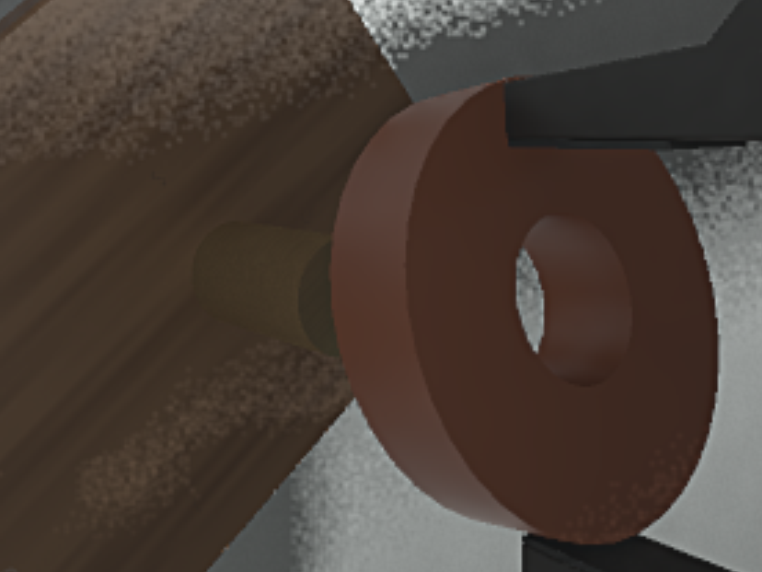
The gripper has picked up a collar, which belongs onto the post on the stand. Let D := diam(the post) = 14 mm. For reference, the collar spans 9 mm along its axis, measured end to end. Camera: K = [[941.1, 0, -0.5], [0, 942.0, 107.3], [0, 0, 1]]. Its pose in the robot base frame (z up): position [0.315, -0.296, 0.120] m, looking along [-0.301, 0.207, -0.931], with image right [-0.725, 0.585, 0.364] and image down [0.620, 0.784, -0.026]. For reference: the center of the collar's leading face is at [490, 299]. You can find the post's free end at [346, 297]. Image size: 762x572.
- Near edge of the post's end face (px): [298, 287]
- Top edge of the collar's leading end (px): [488, 100]
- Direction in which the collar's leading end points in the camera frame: [-0.41, 0.19, 0.89]
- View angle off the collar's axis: 51°
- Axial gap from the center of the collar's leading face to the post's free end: 18.8 mm
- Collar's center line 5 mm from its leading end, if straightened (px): [535, 308]
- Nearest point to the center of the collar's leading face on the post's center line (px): [482, 328]
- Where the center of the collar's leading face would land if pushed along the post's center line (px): [353, 273]

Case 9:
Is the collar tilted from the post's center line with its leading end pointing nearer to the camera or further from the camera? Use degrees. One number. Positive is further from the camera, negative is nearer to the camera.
-1

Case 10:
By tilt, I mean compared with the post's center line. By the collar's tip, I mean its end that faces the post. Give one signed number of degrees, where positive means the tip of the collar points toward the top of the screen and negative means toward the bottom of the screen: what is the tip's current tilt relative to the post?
-10

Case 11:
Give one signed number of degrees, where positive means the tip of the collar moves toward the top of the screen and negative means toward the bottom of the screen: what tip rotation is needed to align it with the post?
10

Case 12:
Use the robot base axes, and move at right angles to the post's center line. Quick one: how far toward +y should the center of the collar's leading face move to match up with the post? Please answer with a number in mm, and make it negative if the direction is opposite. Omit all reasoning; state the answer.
1.5

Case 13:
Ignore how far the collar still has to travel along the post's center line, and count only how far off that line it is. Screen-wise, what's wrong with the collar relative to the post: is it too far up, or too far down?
It's too far up on the screen.

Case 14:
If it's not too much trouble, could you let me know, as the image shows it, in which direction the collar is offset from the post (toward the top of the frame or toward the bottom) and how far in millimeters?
Toward the top of the frame, 2.9 mm

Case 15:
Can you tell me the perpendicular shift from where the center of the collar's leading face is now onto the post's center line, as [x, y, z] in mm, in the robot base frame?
[2.6, 1.5, 0.0]

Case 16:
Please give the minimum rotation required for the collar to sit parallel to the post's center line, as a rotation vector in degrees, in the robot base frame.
[-6, 9, 0]

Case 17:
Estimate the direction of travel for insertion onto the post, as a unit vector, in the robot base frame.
[0.00, 0.00, -1.00]
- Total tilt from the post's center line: 10°
